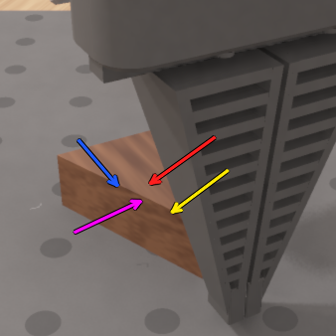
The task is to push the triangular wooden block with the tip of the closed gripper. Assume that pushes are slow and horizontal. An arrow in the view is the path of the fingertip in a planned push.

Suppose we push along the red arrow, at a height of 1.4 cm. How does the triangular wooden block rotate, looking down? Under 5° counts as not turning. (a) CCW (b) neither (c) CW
a
